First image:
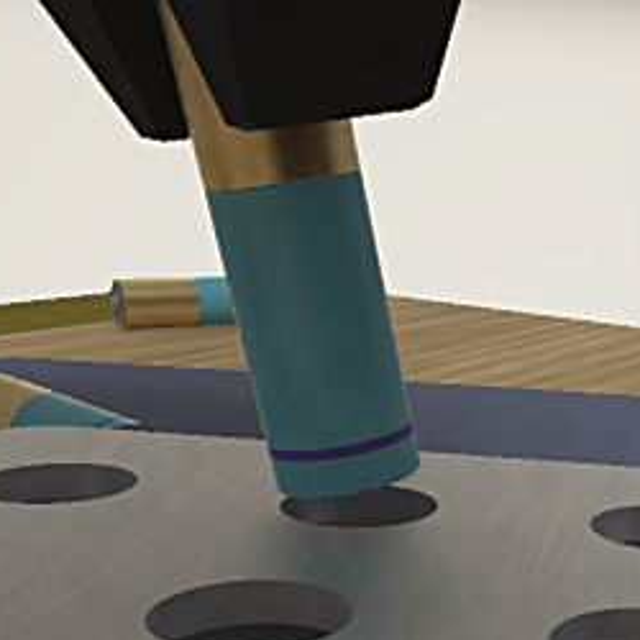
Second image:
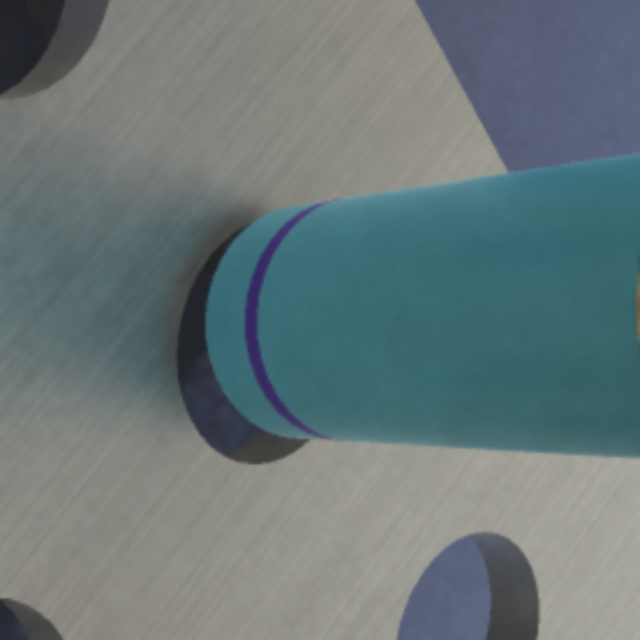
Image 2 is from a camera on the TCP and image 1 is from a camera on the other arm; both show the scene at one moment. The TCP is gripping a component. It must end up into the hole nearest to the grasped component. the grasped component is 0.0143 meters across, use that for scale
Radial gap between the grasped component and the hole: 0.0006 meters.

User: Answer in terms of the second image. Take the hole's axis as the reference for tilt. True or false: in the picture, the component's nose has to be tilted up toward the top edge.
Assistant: True

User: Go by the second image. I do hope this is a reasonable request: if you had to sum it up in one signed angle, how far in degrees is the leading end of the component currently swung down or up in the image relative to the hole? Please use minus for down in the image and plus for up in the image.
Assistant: -5°

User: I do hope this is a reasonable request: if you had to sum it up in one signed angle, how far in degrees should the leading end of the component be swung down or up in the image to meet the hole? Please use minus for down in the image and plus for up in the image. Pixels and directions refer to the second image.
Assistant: +5°

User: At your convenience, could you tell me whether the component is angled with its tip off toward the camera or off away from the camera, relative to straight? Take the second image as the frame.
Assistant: Away

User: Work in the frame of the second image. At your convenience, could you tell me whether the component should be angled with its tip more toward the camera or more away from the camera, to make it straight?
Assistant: Toward

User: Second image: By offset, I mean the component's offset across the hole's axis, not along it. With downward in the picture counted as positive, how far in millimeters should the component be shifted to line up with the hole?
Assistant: +1.4 mm

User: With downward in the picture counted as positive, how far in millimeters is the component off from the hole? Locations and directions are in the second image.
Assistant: -1.4 mm

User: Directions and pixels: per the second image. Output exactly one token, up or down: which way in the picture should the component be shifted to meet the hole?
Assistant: down
